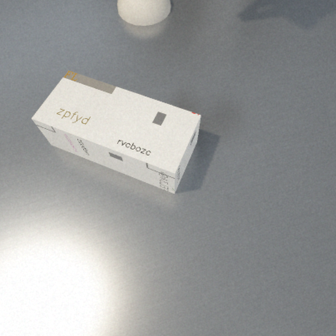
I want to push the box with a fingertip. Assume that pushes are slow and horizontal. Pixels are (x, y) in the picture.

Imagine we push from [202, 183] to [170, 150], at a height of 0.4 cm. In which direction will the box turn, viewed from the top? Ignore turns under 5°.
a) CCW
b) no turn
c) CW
a
